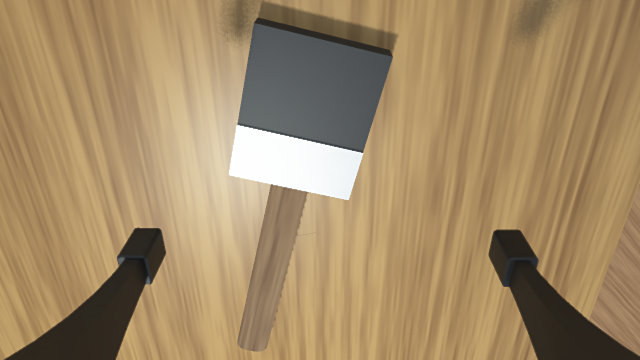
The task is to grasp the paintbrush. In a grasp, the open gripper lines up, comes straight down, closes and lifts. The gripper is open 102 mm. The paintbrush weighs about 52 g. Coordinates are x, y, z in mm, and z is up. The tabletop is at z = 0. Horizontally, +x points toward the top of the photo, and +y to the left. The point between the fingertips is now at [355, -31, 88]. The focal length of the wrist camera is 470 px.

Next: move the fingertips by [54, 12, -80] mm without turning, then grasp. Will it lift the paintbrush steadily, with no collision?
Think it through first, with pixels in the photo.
Open fingertips: [172, 15] and [423, 14]
Their height above the table: 8 mm
Way in: clear.
The fingers overlap it by 4 mm from their tips.
They only catch its edge, so the first finger pushes it aside.
Answer: No.

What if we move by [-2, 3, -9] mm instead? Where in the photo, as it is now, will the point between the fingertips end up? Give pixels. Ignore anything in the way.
[318, 231]

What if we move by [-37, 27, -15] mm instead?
[254, 297]
